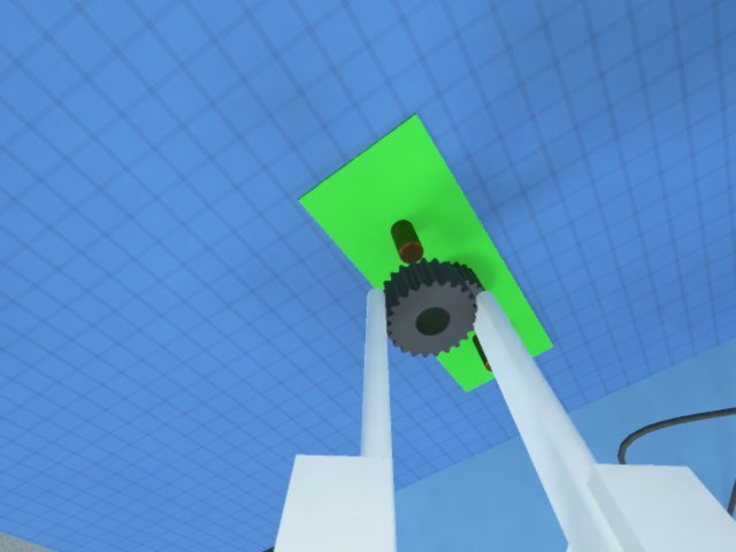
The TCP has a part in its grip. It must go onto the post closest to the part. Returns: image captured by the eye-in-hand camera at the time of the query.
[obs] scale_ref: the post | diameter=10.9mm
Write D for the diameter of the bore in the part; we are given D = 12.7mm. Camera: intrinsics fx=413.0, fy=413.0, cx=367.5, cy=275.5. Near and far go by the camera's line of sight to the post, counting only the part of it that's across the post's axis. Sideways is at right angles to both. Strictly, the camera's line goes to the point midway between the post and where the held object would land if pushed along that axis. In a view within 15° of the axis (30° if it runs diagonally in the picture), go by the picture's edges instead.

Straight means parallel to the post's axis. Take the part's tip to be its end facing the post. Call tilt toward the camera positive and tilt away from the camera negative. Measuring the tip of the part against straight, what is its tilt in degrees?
-3°
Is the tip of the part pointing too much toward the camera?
No
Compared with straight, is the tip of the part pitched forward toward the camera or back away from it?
The tip is pitched back away from the camera.
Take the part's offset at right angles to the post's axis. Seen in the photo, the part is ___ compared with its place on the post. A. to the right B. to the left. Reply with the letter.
B
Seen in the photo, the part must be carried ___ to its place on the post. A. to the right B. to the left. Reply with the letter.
A
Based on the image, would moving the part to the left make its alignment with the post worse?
Yes
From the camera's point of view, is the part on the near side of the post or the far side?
The far side.
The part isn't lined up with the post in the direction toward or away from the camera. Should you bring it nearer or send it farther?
Nearer
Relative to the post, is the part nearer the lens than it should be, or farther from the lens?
Farther
